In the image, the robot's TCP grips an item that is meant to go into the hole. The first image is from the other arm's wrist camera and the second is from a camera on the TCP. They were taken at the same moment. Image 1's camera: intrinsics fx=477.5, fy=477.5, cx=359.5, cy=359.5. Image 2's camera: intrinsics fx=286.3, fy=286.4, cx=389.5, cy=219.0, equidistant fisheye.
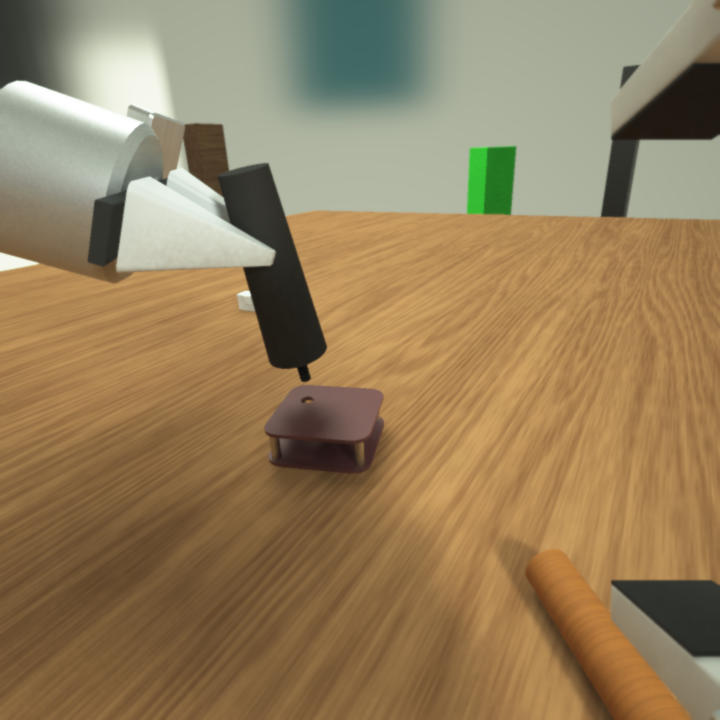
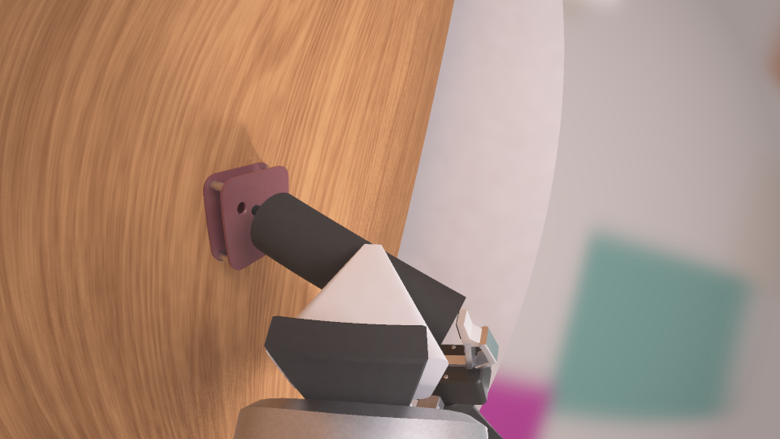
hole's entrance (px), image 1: (307, 399)
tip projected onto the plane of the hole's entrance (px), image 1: (307, 398)
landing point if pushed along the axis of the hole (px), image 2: (241, 205)
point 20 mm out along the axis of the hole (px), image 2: (267, 216)
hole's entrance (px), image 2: (242, 208)
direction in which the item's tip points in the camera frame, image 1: [0.19, 0.85, 0.49]
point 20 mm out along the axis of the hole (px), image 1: (304, 367)
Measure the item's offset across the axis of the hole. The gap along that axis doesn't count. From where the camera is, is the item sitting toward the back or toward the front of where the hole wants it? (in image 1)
back
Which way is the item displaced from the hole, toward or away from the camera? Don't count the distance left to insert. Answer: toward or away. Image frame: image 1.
away
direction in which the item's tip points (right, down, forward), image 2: [-0.85, -0.40, 0.35]
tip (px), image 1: (305, 379)
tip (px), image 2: (255, 209)
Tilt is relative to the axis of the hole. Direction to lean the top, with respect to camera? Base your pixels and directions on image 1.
Away from the camera.
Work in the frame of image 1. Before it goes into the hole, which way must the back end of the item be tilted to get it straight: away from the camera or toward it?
The back end must be tilted 5° away from the camera.
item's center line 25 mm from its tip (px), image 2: (286, 229)
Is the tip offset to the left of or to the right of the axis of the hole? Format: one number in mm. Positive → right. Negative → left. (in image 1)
0.3
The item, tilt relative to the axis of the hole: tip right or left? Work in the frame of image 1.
right
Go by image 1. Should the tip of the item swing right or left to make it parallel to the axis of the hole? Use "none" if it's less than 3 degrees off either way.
left
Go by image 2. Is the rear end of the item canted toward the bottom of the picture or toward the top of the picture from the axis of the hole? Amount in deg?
11 degrees down
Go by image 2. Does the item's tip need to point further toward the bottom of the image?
Yes
